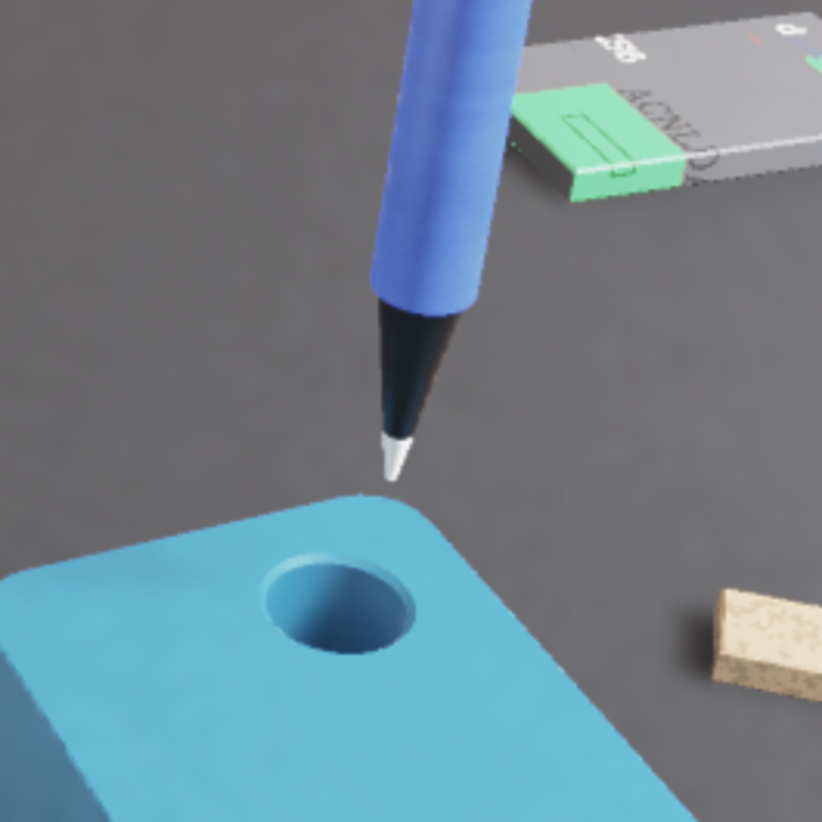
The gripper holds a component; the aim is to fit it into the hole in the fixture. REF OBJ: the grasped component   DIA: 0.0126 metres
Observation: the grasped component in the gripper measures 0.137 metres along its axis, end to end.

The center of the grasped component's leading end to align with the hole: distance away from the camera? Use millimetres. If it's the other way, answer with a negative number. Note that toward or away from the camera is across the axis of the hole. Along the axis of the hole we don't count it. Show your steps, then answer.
Lower end at (390, 477), hole at (337, 602)
Gap along the axis ≈ 21.1 mm
Pushed straight in, it lands at (367, 609)
Its miss has a component of 1.5 px towards the camera
Scale that way ≈ 4.89 px/mm
Offset = 1.5 / 4.89 = 0.3 mm
So: 0.3
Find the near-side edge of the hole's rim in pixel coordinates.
(329, 647)
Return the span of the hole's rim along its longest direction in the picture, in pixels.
144 px
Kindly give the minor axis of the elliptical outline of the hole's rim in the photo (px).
89 px
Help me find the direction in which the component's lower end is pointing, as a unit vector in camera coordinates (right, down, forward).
[-0.07, 0.84, 0.53]
